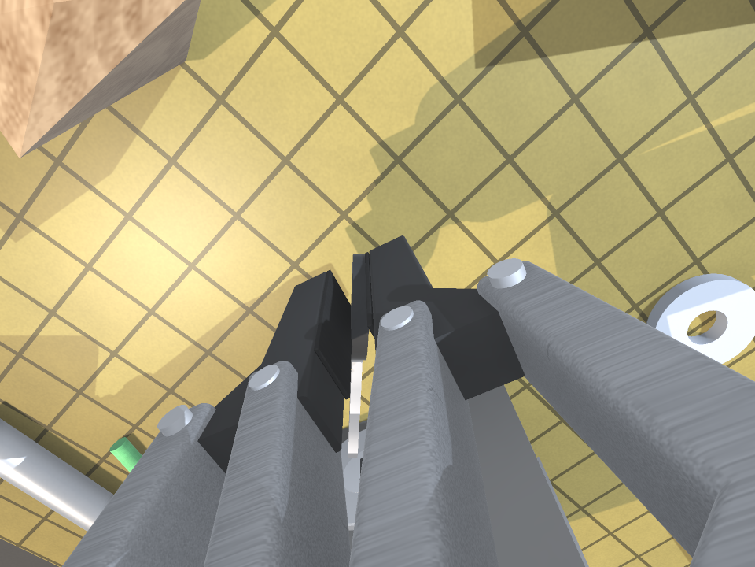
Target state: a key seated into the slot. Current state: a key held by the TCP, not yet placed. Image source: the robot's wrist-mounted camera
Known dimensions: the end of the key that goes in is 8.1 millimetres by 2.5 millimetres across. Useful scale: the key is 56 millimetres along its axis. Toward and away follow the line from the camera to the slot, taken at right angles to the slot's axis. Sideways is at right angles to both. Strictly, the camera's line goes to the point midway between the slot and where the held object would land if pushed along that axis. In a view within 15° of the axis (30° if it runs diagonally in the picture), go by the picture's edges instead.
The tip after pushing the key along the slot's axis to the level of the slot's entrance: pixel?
(363, 469)
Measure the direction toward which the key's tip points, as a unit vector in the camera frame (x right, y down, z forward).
[-0.06, 0.90, 0.44]
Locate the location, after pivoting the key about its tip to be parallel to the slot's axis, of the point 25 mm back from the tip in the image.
(305, 385)
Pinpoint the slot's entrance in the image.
(365, 469)
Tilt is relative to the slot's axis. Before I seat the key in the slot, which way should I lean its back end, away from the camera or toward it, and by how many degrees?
Away from the camera, by 15.4 degrees.
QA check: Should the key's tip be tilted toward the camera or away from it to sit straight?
The tip should be tilted 15.4° toward the camera.
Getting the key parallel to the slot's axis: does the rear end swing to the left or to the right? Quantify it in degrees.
25.1 deg left
